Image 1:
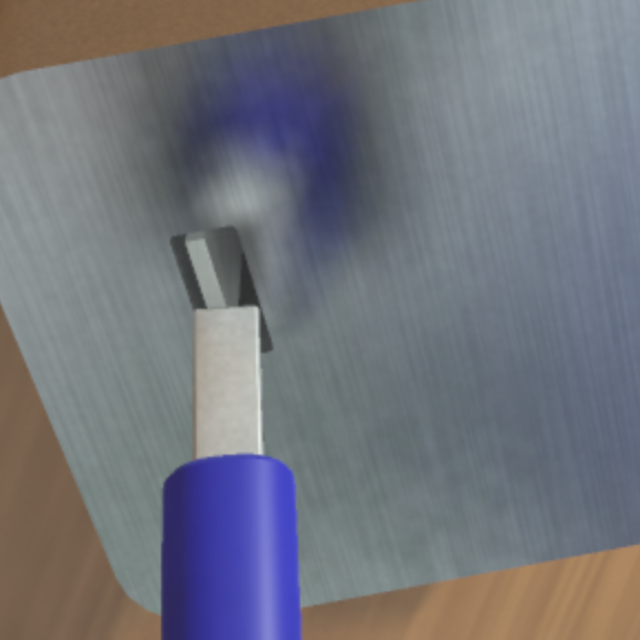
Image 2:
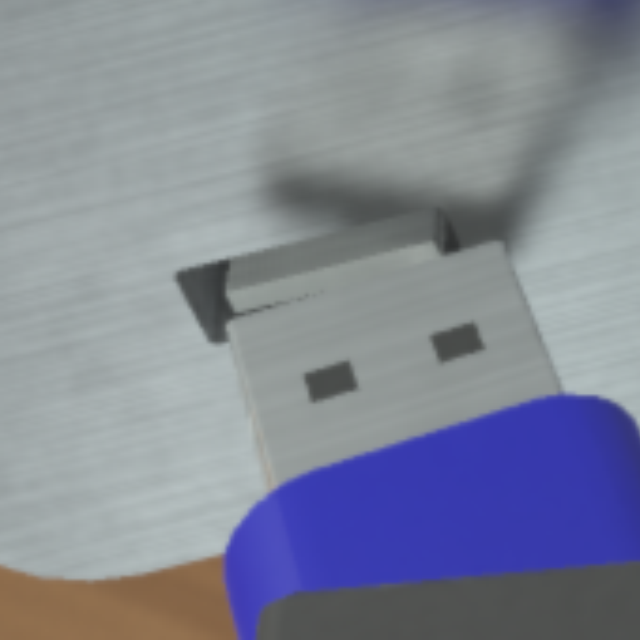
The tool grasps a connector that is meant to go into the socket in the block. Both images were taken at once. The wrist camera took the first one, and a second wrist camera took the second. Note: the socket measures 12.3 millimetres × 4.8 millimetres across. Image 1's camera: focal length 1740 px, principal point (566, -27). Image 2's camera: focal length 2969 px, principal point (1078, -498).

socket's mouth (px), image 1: (222, 295)
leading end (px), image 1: (228, 348)
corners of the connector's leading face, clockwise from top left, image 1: (192, 307), (258, 303), (261, 387), (199, 391)
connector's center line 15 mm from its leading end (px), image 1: (231, 550)
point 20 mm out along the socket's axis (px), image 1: (204, 510)
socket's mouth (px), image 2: (325, 276)
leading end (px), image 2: (371, 315)
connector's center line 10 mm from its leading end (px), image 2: (424, 472)
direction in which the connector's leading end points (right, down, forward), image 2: [-0.41, -0.42, 0.81]
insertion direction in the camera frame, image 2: [-0.12, -0.51, 0.85]
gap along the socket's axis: 3.0 mm
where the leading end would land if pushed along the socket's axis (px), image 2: (377, 264)
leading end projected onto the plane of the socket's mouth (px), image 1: (230, 319)

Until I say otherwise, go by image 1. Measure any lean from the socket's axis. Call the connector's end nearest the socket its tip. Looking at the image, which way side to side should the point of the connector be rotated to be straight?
Right

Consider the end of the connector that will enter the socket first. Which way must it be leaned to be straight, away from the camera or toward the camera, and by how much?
Away from the camera, 17°

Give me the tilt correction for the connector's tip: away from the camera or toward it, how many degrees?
Away from the camera, 17°

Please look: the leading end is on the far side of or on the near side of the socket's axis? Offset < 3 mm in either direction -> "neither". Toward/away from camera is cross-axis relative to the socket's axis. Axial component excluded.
neither

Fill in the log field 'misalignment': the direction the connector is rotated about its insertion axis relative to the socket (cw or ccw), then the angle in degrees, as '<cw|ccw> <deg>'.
cw 12

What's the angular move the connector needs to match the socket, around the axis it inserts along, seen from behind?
12 degrees counterclockwise
